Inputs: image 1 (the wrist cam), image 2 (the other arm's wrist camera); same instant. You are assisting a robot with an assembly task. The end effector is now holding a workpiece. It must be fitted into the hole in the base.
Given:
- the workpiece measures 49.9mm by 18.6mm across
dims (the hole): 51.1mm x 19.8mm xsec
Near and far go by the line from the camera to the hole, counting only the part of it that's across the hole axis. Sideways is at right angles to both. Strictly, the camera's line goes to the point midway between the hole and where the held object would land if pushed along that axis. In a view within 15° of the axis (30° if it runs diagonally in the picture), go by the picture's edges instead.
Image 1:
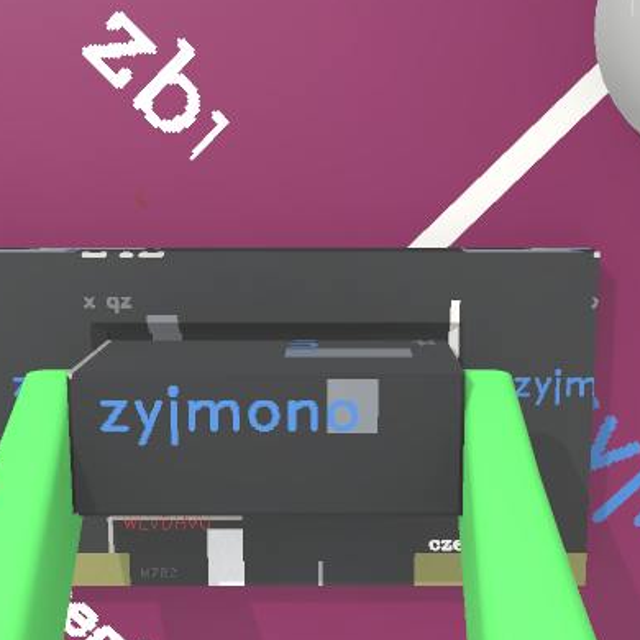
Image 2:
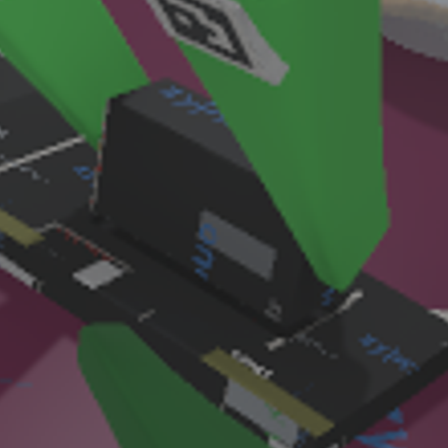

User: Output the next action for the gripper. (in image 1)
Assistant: It's lined up and straight, so guide it straight in.
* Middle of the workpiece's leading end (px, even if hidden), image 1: (277, 401)
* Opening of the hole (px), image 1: (277, 400)
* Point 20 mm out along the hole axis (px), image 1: (269, 435)
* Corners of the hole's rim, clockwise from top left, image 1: (104, 335), (450, 335), (447, 464), (109, 464)
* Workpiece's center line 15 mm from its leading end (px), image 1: (271, 425)
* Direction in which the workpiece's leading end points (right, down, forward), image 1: [0.00, -0.19, 0.98]
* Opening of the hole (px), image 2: (213, 253)
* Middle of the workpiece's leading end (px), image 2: (213, 253)
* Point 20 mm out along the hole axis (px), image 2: (231, 164)
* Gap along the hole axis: 0.0 cm
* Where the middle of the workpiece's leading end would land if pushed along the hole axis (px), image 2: (213, 253)
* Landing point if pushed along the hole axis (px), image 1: (277, 400)
